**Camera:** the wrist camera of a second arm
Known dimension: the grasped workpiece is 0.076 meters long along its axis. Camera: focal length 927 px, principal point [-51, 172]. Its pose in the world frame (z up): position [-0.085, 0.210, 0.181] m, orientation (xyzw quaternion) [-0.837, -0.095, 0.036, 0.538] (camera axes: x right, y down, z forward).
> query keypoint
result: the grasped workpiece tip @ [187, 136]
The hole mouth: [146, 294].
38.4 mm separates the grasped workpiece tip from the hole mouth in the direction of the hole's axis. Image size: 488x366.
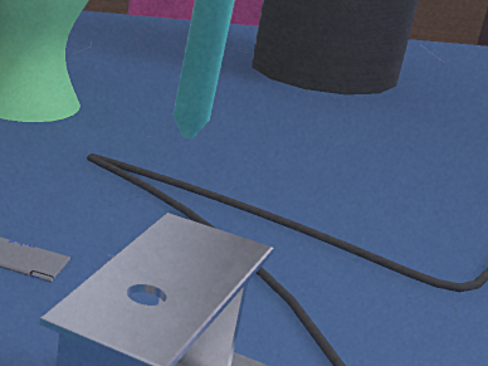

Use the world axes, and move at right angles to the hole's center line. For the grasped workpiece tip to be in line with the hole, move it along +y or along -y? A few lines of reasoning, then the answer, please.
Move right ≈ -3.0 mm, along [1.00, -0.08, 0.00]
Move farther from the camera ≈ 6.6 mm, along [0.08, 1.00, 0.00]
y: -3.0 × -0.08 + 6.6 × 1.0 = 6.8 mm
Answer: +y
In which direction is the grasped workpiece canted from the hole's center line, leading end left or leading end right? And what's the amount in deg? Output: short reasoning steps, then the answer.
Leading end at [187, 136]
20 mm back along its center line: [208, 30]
If it were straight, that would be at [204, 29]
The difference has a component of 4.0 px right
At about 5.98 px/mm, that's 4.0 / 5.98 = 0.7 mm
Its top leans asin(0.7 / 20) = 2° that way, so its leading end points left
Answer: 2° left
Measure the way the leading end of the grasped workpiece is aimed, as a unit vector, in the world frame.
[-0.03, 0.01, -1.00]
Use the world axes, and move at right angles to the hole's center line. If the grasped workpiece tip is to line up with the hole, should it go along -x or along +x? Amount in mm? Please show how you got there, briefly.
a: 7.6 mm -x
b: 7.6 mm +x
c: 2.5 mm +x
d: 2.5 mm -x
Move right ≈ -3.0 mm, along [1.00, -0.08, 0.00]
Move farther from the camera ≈ 6.6 mm, along [0.08, 1.00, 0.00]
x: -3.0 × 1.0 + 6.6 × 0.08 = -2.5 mm
Answer: d
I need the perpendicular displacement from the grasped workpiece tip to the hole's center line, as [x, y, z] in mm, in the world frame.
[-2.4, 6.8, 0.0]
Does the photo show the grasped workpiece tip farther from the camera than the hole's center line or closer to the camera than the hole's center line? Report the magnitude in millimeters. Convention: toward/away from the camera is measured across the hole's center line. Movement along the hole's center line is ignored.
6.6 mm closer
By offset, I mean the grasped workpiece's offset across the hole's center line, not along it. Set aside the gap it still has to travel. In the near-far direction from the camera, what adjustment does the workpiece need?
Move it farther from the camera.
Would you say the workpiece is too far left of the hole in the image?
No
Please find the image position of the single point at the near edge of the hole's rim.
[144, 304]
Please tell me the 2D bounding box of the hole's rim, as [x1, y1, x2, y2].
[126, 284, 166, 305]
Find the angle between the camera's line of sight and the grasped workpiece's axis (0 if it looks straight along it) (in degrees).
68
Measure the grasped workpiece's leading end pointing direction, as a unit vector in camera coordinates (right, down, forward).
[-0.07, 0.90, 0.44]
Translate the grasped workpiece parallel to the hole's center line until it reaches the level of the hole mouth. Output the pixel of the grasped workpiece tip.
[158, 314]
